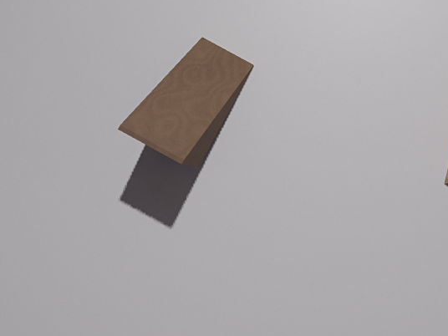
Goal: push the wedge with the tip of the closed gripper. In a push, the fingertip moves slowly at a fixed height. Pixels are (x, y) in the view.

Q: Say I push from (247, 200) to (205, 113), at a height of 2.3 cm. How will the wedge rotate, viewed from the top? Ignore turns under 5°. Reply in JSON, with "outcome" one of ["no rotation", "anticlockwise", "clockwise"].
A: {"outcome": "anticlockwise"}
